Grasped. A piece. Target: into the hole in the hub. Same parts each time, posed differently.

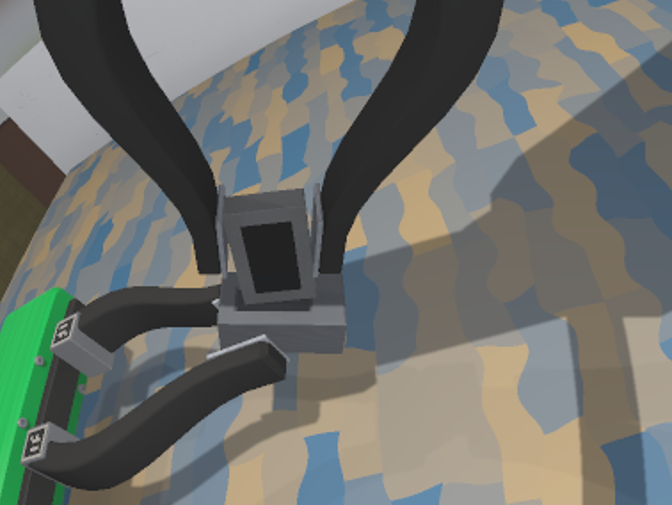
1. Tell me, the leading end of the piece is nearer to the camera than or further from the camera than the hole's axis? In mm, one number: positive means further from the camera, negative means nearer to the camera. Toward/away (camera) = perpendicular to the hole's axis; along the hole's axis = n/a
1.2

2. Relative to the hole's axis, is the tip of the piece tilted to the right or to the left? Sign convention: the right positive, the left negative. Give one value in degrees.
8

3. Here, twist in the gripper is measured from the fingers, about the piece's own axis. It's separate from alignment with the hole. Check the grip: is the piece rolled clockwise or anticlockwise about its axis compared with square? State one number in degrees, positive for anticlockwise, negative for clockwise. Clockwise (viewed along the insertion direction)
0

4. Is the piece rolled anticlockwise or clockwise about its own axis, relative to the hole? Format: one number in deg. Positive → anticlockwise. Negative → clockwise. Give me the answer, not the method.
1

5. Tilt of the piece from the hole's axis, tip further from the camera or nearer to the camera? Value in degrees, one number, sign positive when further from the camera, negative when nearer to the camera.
-1
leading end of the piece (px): (280, 291)
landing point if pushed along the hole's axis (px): (280, 296)

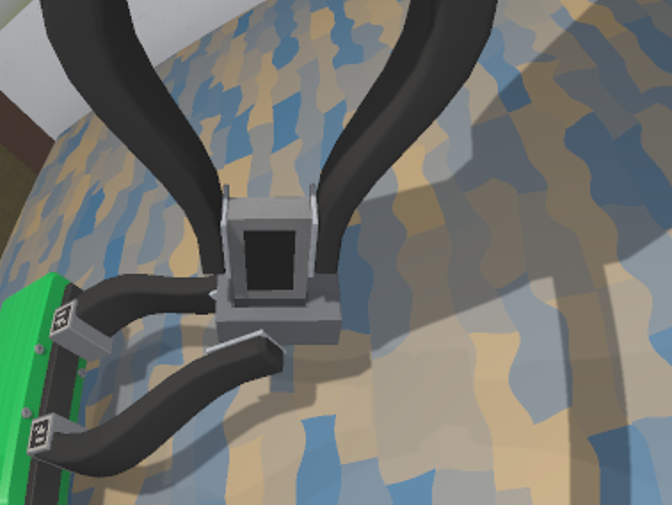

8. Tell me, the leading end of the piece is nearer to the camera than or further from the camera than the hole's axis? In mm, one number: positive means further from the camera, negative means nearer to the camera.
0.0

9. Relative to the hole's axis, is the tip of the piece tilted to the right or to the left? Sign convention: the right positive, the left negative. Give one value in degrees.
0

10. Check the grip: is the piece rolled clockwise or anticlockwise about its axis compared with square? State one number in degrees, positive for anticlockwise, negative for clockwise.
0

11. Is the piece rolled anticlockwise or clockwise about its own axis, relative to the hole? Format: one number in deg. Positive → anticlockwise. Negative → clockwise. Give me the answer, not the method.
0

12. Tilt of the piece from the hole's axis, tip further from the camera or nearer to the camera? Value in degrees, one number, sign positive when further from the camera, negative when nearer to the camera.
0
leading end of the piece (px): (270, 288)
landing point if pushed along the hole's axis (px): (270, 294)

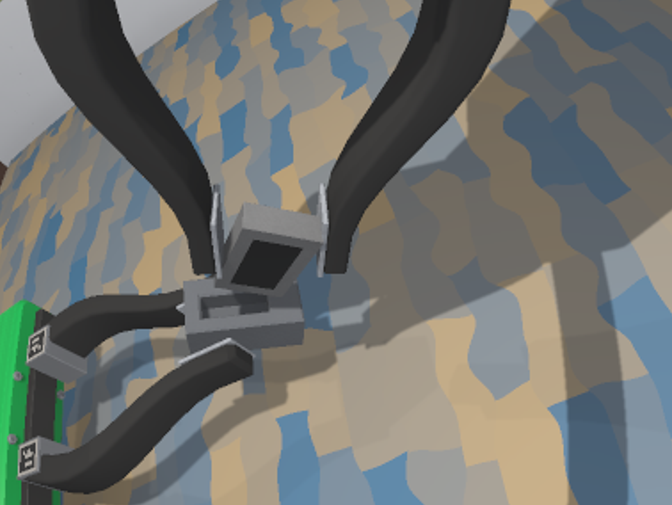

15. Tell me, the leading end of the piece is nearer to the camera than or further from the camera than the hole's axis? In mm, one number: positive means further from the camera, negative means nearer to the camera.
-1.5

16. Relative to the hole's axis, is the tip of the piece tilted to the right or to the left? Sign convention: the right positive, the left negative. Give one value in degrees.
-16

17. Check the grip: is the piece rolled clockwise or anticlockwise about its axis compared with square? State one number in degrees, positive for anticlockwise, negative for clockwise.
-2

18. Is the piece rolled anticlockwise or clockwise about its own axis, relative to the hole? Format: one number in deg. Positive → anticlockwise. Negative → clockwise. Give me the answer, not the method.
-7

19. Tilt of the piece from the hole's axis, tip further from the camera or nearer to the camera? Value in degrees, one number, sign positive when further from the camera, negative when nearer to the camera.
12
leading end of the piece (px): (248, 281)
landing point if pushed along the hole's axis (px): (249, 305)

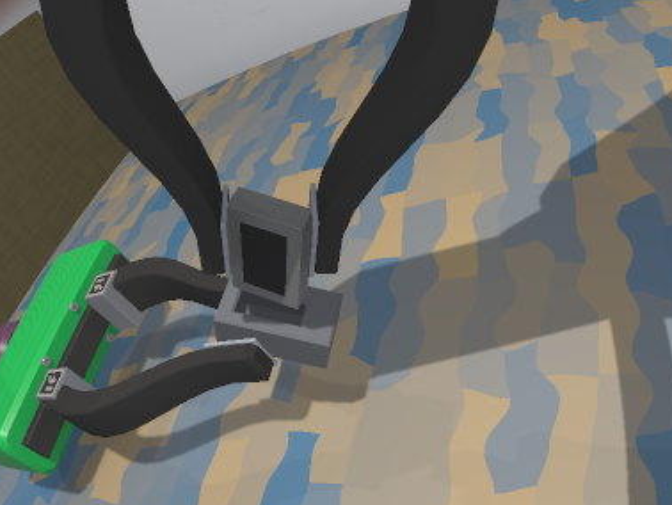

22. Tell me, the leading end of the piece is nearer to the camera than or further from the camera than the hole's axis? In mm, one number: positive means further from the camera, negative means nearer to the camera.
-2.0

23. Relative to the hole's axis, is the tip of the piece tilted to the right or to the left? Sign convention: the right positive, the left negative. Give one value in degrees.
0

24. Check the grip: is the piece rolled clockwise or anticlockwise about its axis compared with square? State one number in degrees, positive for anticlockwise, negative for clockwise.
-25

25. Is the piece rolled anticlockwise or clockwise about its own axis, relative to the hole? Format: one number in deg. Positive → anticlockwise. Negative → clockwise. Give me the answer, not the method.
-9

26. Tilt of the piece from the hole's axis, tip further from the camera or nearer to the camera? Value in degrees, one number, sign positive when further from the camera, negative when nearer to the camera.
0
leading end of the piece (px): (270, 288)
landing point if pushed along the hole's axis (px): (270, 311)
